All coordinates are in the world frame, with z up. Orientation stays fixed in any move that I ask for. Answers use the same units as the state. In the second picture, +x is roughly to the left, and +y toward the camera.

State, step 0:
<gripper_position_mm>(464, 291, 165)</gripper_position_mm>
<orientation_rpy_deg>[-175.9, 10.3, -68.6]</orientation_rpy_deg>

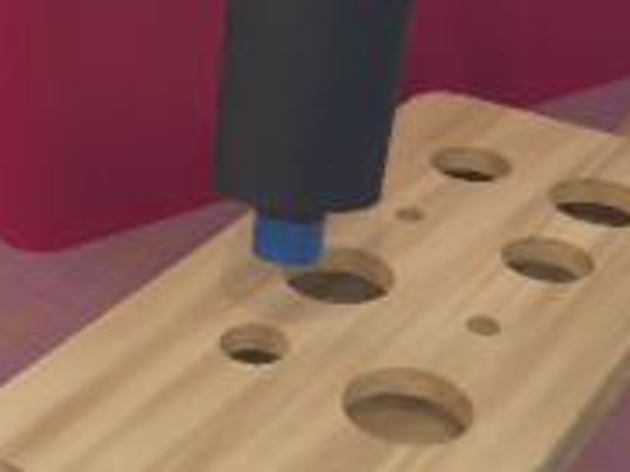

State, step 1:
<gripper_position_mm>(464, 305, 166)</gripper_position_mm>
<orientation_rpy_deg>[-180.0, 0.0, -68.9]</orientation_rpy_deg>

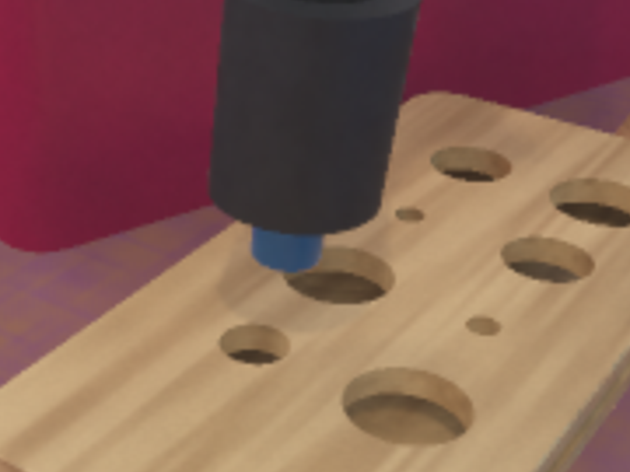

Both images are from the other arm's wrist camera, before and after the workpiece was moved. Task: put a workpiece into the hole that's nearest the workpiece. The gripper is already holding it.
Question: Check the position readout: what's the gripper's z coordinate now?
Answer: 166

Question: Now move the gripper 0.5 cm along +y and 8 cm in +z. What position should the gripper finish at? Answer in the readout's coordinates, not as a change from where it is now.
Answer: (464, 310, 246)

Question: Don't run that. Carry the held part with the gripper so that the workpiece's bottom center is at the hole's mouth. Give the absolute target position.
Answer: (467, 307, 154)

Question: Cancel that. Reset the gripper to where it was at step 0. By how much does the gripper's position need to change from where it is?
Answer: (0, -14, -1)
